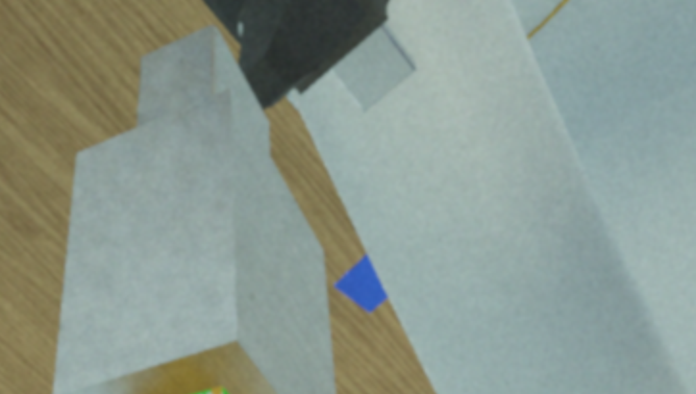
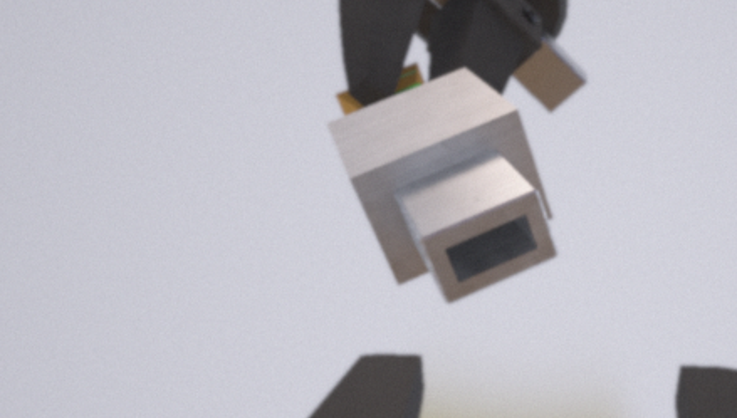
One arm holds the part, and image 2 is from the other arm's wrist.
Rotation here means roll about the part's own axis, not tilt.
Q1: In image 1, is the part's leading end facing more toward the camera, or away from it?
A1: Away
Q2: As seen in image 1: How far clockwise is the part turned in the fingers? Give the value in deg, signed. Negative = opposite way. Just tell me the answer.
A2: -27.8
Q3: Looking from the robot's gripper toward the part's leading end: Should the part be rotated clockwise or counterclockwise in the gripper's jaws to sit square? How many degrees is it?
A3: 27.8 degrees clockwise
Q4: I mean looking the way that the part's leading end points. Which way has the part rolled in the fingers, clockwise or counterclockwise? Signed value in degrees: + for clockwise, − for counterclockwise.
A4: -27.8
